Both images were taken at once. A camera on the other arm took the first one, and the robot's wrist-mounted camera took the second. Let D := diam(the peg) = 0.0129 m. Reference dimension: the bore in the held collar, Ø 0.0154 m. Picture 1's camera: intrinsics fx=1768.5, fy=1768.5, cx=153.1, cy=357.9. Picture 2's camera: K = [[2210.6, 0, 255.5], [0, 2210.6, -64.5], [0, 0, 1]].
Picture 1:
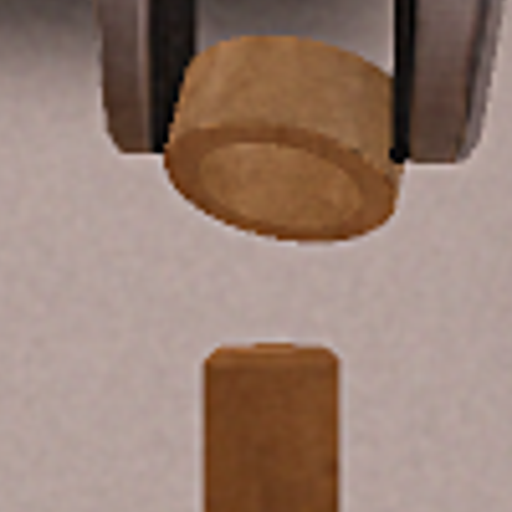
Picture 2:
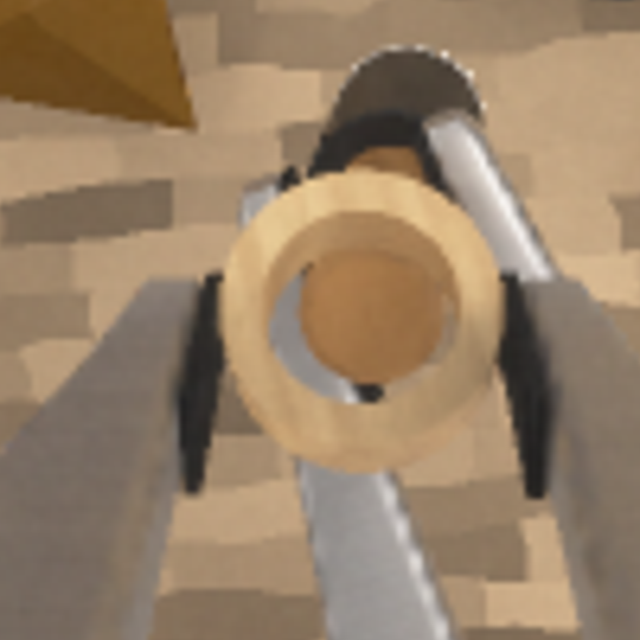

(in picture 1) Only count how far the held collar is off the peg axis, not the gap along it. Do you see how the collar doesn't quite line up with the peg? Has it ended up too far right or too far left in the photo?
It's ended up too far right.
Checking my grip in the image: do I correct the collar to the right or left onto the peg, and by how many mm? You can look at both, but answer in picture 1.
Left, 1 mm
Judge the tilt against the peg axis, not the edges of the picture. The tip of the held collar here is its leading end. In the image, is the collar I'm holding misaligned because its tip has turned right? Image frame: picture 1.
No
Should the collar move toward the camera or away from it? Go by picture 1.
toward
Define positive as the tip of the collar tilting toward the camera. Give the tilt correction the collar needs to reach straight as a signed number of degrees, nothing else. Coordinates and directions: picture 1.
-28.0
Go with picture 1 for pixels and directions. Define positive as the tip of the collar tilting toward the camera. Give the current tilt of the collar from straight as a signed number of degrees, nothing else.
28.0
